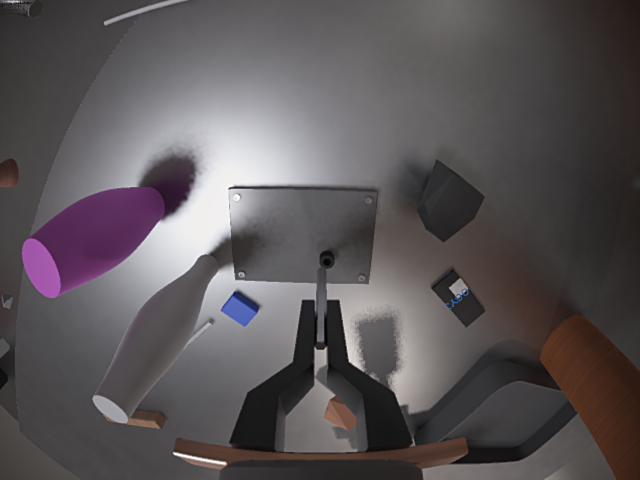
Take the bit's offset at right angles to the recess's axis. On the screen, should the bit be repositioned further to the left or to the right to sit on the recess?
It should be repositioned further to the right.
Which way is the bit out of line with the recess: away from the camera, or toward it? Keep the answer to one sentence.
It is out of line toward the camera.
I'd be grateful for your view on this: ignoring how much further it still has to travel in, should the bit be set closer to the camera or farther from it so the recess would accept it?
farther
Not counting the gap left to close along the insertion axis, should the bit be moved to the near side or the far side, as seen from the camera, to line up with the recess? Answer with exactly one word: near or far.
far
